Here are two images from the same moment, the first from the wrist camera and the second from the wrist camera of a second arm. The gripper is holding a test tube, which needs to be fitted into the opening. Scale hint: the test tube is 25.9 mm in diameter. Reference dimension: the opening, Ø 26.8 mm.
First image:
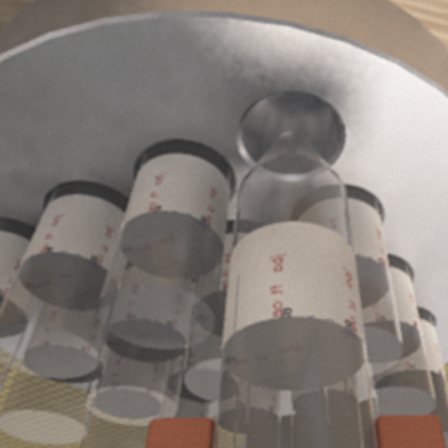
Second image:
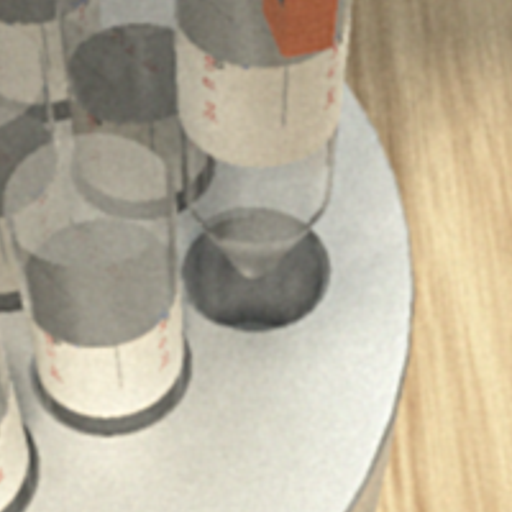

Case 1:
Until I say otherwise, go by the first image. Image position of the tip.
(291, 141)
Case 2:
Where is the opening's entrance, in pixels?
(291, 139)
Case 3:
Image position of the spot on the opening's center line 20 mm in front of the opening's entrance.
(291, 188)
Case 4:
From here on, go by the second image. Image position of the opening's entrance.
(252, 267)
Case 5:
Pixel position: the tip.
(254, 263)
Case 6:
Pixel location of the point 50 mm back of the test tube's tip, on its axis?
(260, 75)
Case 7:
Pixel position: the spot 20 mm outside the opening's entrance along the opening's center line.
(254, 200)
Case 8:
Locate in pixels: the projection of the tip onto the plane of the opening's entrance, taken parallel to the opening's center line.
(253, 267)
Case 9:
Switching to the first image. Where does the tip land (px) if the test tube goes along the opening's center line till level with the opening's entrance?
(291, 138)
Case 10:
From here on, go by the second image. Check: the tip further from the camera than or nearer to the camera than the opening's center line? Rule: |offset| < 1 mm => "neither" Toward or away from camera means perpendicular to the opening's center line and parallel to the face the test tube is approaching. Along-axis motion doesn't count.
neither
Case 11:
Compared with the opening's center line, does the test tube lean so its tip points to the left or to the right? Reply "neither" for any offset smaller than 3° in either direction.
neither
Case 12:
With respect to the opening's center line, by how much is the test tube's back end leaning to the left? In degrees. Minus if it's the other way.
0
